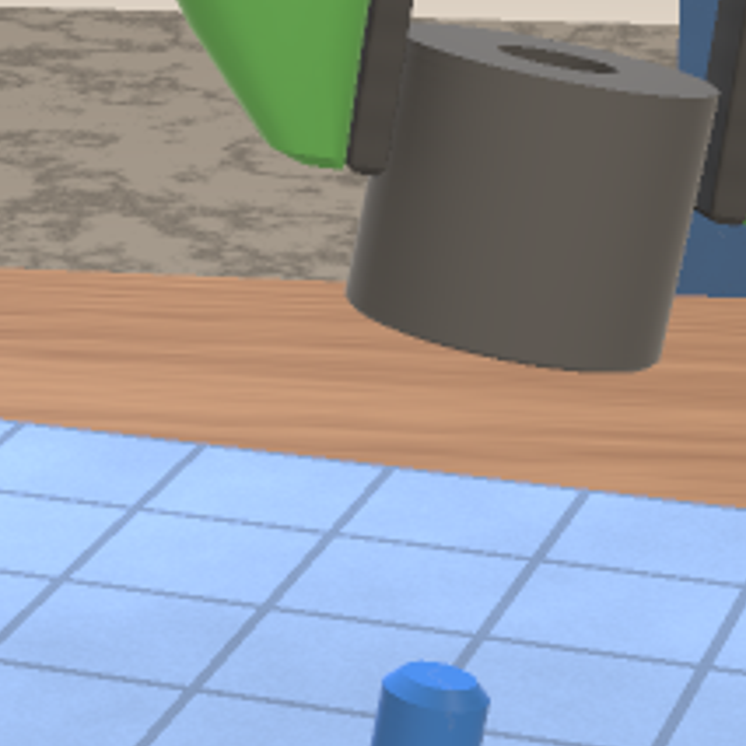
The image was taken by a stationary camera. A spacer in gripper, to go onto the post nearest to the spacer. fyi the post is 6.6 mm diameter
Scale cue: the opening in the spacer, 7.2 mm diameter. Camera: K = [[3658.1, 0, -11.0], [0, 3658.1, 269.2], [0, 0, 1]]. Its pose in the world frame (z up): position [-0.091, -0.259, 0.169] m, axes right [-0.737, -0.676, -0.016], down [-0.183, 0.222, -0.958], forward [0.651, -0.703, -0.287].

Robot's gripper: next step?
Swing the spacer's rear end 3 deg towards the camera, pivoting on its leading end. Shift the spacer 1.0 mm towards the camera. Then guide it straight on.

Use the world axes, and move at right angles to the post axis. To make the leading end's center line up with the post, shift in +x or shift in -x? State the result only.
-x

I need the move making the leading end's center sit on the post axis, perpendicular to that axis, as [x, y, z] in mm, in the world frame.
[-0.8, 0.7, 0.0]

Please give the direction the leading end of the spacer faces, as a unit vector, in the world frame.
[0.09, 0.19, -0.98]

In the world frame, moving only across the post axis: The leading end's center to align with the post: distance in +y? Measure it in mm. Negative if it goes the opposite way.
+0.7
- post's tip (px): (439, 675)
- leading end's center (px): (500, 328)
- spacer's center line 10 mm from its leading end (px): (535, 165)
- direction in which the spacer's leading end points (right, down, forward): [-0.18, 0.96, 0.20]
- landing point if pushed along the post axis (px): (435, 669)
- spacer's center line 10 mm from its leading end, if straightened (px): (531, 166)
